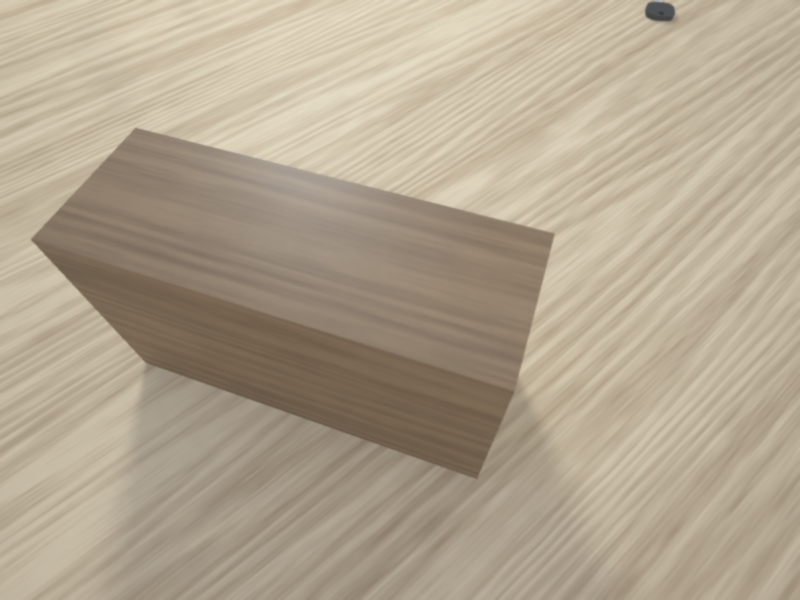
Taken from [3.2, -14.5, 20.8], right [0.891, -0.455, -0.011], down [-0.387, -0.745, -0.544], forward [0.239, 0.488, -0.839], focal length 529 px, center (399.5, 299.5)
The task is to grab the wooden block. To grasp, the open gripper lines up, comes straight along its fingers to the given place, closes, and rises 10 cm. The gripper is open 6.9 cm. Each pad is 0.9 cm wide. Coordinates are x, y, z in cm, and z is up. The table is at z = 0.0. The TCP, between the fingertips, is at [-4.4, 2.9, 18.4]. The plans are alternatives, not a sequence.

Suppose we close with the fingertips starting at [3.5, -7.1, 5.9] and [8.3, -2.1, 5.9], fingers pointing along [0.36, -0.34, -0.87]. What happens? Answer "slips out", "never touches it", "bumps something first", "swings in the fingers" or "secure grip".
secure grip

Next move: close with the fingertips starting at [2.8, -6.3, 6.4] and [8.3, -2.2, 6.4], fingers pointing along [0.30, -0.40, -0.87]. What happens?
It's held firmly, and lifts cleanly.

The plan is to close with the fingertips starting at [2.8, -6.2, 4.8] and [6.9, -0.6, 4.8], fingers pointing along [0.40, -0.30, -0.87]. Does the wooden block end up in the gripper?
Yes

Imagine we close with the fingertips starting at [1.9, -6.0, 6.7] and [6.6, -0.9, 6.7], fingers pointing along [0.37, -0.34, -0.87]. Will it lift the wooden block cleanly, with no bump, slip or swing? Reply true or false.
true

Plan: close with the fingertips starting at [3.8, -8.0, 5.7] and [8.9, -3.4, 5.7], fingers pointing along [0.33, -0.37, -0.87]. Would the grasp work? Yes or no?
Yes

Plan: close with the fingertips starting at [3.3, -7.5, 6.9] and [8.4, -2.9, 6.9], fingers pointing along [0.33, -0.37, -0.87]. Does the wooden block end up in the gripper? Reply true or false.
true
